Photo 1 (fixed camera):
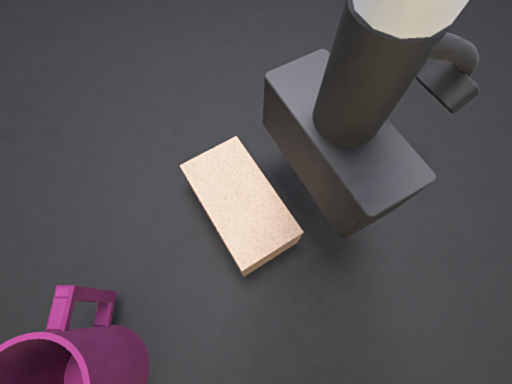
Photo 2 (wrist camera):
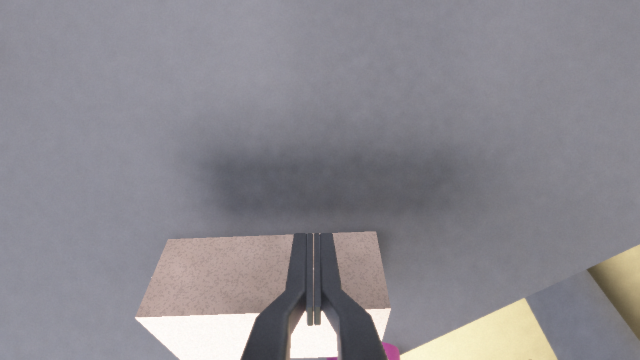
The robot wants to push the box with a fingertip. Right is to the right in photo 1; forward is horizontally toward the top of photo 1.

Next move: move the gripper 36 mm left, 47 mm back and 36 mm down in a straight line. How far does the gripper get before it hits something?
About 35 mm
